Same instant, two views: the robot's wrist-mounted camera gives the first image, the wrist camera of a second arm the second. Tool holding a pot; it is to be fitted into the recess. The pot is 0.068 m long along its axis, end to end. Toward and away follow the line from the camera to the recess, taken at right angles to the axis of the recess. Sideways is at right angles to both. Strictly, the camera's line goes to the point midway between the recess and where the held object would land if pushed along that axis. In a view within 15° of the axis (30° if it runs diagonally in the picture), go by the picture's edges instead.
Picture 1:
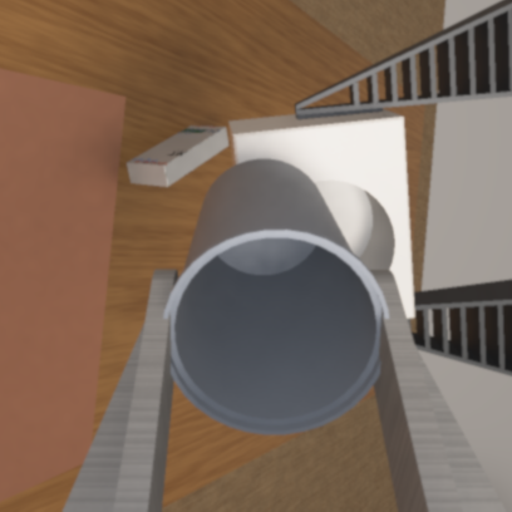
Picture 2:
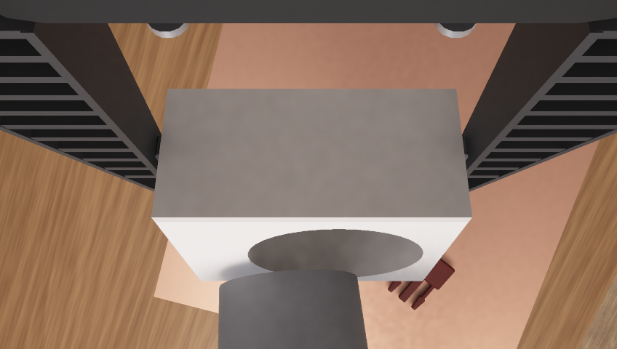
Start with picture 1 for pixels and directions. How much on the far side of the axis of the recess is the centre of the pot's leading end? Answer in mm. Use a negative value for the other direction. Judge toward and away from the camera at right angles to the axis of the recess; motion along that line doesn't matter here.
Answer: -18.7
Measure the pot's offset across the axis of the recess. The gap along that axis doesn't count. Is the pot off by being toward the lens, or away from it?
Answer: Toward the lens, 18.7 mm.
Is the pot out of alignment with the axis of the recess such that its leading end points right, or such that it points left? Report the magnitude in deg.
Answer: Right, 5°
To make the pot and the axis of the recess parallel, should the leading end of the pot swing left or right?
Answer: Left
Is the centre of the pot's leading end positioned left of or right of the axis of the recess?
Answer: Left
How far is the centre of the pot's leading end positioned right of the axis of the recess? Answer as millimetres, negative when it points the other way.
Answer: -14.4
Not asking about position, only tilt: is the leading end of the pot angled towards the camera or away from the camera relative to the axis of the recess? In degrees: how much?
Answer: Towards, 3°
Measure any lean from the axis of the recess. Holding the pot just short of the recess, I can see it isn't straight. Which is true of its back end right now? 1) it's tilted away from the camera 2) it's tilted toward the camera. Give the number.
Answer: 1
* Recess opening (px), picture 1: [327, 247]
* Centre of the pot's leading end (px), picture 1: [263, 219]
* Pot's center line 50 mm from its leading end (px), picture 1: [271, 295]
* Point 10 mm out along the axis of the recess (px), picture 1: [333, 258]
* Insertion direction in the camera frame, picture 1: [-0.06, -0.15, 0.99]
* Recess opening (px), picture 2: [334, 257]
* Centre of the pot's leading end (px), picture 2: [288, 283]
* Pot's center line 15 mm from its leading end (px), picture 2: [292, 337]
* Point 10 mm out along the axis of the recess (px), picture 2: [335, 295]
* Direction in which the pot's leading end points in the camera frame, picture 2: [-0.08, -0.94, 0.34]
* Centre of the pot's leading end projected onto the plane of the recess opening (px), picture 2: [289, 276]
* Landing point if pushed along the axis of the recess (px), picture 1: [262, 217]
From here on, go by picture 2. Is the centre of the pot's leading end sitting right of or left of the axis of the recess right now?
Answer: Left
